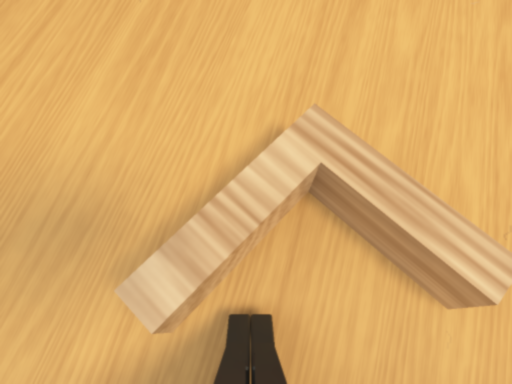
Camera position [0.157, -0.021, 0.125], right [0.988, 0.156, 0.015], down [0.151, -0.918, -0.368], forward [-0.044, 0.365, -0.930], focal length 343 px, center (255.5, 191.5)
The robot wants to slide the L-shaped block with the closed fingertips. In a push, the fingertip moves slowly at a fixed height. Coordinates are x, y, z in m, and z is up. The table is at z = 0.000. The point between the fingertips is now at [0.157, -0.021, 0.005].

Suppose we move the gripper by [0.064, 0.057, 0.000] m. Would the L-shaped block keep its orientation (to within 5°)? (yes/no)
no
